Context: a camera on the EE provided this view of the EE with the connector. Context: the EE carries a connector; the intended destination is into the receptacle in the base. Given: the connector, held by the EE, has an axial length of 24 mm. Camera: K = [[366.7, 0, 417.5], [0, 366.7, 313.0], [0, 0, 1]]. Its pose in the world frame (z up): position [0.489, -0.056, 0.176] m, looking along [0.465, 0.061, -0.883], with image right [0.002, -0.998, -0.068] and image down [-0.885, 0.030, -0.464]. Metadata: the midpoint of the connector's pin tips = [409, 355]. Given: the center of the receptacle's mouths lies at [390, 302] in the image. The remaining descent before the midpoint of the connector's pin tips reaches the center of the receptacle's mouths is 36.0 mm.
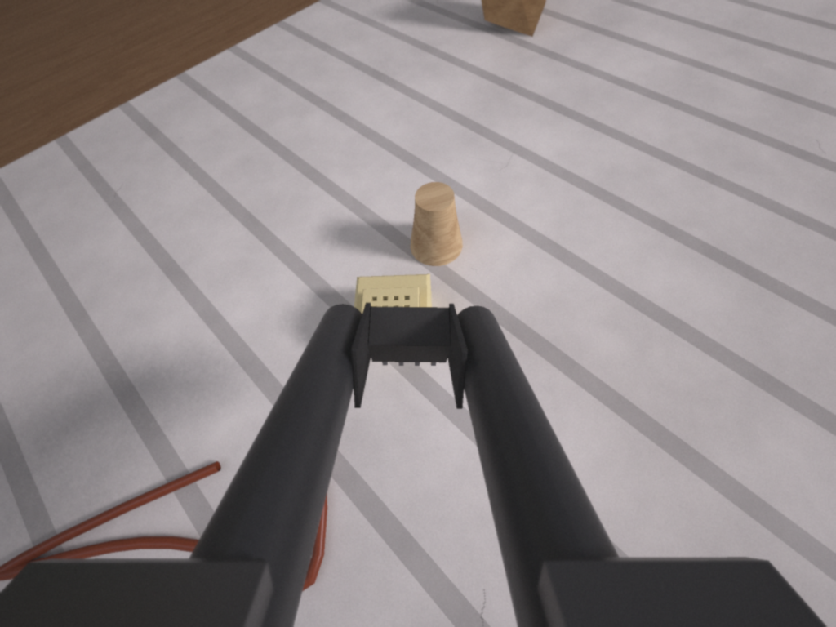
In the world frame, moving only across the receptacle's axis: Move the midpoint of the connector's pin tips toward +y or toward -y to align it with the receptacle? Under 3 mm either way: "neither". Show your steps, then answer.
Move to the right ≈ -1.9 mm, along [0.26, -0.97, 0.00]
Move away from the viewer ≈ 42.1 mm, along [0.97, 0.26, 0.00]
y: -1.9 × -0.97 + 42.1 × 0.26 = 12.8 mm
=> +y
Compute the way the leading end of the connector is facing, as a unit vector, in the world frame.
[0.04, 0.09, -0.99]
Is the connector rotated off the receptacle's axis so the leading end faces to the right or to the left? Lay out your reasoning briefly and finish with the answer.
Leading end at [409, 355]
20 mm back along its center line: [409, 331]
If it were straight, that would be at [402, 329]
The difference has a component of 5.9 px to the right
At about 3.68 px/mm, that's 5.9 / 3.68 = 1.6 mm
Its top leans asin(1.6 / 20) = 5° that way, so its leading end points to the left
=> Left
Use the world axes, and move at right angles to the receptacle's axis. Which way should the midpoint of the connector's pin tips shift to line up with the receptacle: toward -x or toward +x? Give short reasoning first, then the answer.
Move to the right ≈ -1.9 mm, along [0.26, -0.97, 0.00]
Move away from the viewer ≈ 42.1 mm, along [0.97, 0.26, 0.00]
x: -1.9 × 0.26 + 42.1 × 0.97 = 40.3 mm
=> +x
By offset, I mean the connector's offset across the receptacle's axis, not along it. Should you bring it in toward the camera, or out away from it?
Out away from it
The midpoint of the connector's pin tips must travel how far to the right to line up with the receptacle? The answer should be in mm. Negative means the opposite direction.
-1.9
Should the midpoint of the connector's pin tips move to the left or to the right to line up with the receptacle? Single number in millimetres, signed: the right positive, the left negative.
-1.9
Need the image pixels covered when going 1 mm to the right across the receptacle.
2.2
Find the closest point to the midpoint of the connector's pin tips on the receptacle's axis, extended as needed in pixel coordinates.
[377, 255]
